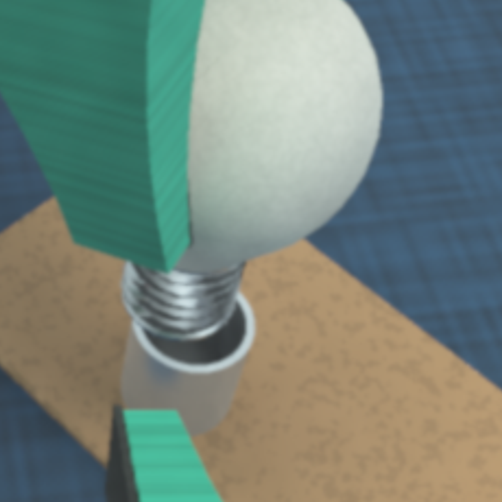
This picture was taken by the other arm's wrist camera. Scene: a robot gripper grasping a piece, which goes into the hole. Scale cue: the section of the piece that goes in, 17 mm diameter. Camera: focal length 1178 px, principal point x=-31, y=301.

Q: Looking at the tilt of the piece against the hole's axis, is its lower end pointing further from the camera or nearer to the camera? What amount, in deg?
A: 1.3 degrees nearer

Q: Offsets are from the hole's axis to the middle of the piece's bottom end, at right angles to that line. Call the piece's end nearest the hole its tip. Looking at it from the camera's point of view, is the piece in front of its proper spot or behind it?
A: front

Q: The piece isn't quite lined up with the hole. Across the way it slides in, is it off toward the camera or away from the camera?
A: toward
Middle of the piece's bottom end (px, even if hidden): x=176, y=296
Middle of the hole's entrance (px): x=193, y=320
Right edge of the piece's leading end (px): x=227, y=309
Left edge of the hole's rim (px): x=141, y=308
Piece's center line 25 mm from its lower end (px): x=203, y=184
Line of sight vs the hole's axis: 35.1 degrees
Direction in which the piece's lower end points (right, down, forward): [0.00, 0.59, 0.81]
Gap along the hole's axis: 19 mm
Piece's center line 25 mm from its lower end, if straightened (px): x=201, y=187
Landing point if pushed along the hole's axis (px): x=161, y=363
